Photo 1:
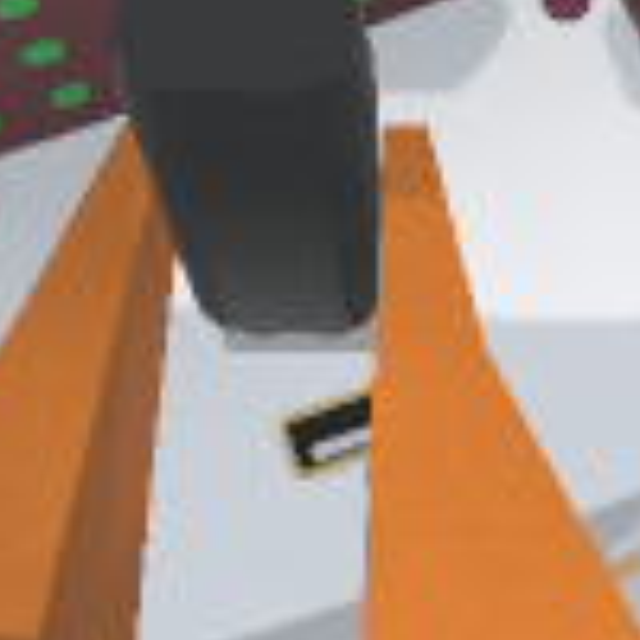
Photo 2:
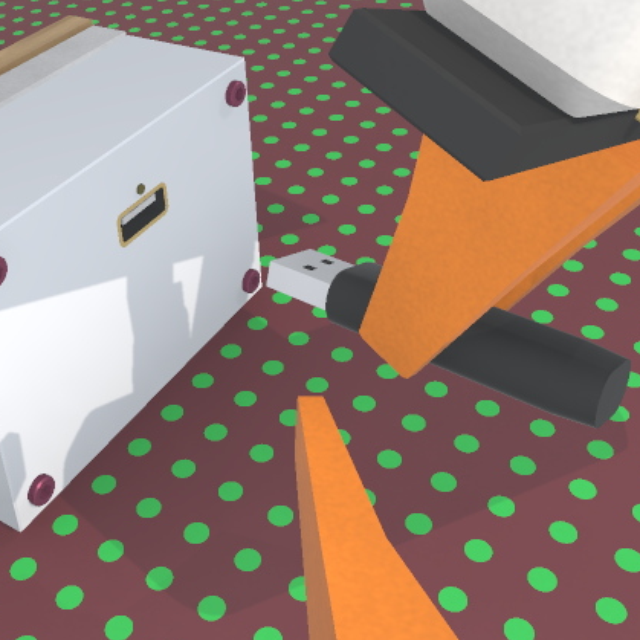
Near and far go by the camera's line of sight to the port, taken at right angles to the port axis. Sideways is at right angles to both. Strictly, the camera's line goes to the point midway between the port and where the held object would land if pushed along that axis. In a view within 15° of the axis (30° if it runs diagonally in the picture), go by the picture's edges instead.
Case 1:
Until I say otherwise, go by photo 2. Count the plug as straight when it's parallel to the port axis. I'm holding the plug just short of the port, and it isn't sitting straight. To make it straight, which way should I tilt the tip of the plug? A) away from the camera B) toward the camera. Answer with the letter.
B
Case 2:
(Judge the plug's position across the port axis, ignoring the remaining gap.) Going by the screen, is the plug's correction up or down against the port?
The correction is up on the screen.
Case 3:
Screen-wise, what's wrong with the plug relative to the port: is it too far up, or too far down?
It's too far down on the screen.
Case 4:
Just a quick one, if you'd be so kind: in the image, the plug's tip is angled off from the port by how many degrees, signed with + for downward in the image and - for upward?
-3°
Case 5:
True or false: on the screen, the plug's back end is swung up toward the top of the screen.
False
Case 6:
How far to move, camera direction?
0.9 mm toward the camera.
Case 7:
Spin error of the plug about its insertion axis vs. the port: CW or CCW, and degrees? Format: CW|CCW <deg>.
CW 20
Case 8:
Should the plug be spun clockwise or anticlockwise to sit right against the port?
anticlockwise
